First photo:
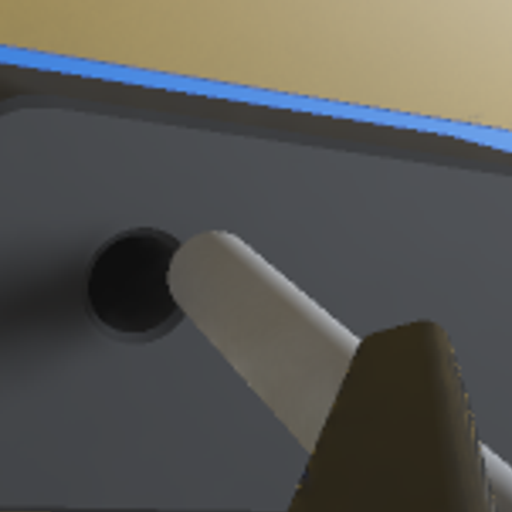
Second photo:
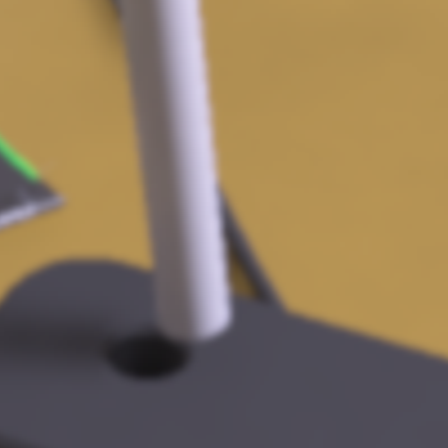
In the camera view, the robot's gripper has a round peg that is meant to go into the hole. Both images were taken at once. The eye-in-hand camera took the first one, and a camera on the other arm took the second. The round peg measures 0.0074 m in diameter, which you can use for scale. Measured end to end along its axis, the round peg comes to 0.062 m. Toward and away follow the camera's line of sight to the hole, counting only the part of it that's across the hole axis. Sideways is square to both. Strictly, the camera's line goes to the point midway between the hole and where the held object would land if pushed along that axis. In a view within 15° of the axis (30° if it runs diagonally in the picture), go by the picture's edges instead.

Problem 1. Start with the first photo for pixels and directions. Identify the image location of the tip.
(212, 275)
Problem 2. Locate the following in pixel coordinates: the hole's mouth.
(140, 286)
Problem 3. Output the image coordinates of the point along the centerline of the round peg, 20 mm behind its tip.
(281, 342)
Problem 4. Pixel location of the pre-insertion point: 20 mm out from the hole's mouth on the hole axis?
(233, 345)
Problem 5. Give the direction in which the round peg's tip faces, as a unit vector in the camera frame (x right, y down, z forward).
[-0.37, -0.22, 0.90]
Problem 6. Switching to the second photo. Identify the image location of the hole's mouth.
(146, 351)
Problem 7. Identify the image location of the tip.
(193, 318)
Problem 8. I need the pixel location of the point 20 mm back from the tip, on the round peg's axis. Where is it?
(176, 163)
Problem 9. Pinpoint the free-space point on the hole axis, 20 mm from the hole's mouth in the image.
(154, 201)
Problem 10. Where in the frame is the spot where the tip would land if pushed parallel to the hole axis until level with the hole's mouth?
(191, 350)
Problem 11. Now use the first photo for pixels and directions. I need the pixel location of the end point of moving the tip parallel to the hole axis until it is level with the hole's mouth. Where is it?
(192, 263)
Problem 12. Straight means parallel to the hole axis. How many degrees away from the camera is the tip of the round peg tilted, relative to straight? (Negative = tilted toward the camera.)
6°
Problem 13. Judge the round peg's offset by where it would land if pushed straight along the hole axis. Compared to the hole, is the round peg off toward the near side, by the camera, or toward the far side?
Toward the far side, 3.0 mm.
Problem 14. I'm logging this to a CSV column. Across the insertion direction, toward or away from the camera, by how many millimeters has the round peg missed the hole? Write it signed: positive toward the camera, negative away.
-3.0
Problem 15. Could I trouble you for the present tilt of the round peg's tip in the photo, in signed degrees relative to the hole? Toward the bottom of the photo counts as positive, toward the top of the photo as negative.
-5°
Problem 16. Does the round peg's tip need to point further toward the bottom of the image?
Yes
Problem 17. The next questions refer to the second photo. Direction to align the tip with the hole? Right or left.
Left
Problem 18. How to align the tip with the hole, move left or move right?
Left
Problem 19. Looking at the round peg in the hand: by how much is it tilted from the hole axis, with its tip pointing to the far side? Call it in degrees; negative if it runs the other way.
-1
